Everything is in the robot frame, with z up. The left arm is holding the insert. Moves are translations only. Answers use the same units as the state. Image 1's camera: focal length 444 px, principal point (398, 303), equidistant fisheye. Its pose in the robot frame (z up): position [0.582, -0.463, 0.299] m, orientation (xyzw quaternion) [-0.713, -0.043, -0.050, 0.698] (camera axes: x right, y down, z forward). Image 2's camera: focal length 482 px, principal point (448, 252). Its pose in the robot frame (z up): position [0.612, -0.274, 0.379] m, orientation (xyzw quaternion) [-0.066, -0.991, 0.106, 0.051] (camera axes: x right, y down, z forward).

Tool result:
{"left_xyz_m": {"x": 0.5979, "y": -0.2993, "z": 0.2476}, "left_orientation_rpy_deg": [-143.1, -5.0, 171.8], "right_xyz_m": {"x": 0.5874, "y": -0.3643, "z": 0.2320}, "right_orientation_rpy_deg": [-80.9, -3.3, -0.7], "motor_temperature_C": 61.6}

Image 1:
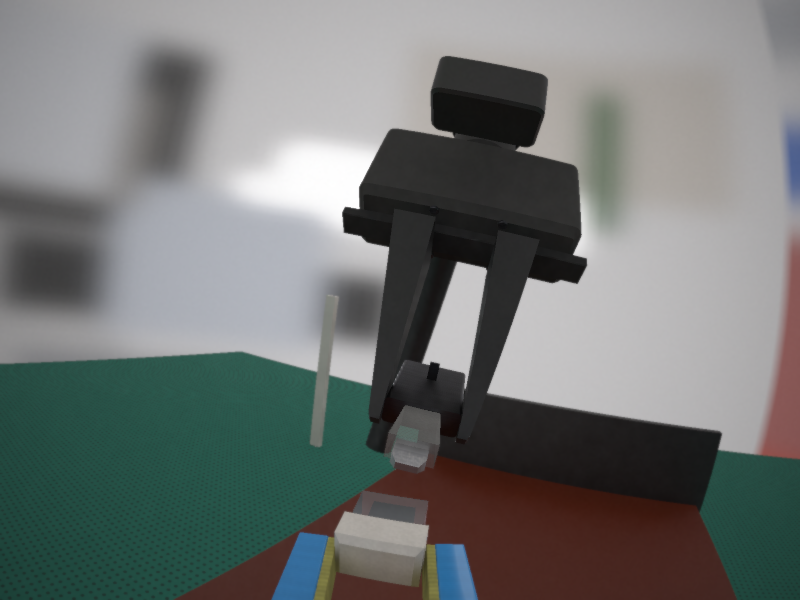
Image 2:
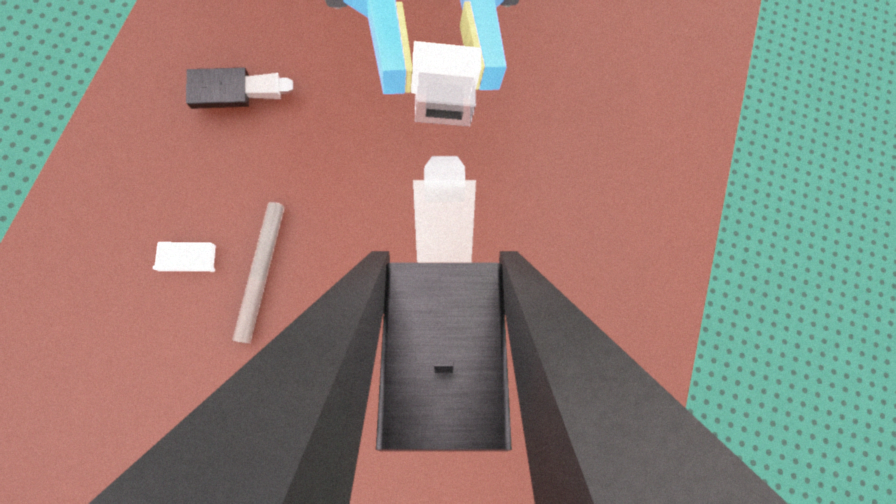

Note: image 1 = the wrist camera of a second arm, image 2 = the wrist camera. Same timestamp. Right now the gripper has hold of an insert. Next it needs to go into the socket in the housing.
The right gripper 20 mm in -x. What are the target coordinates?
{"x": 0.5674, "y": -0.3643, "z": 0.2320}
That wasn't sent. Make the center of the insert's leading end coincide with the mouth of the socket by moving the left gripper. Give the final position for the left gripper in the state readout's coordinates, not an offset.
{"x": 0.5950, "y": -0.3172, "z": 0.2412}
